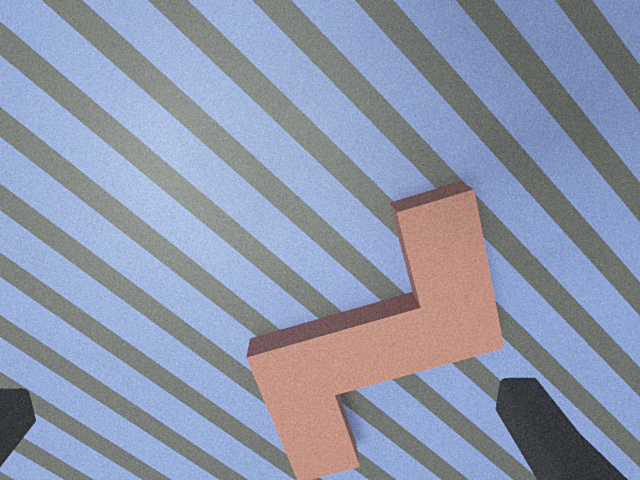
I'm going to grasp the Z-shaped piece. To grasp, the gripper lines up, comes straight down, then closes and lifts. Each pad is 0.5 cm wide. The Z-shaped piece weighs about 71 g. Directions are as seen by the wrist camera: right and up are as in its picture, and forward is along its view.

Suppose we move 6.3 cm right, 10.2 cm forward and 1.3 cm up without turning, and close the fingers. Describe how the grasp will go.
It's held firmly, and lifts cleanly.

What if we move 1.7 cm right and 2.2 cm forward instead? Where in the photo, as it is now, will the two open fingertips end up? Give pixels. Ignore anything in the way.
(164, 371) and (532, 364)

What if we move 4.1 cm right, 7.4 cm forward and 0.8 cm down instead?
(281, 352) and (530, 347)

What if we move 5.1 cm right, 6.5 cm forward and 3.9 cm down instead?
(311, 450) and (573, 443)
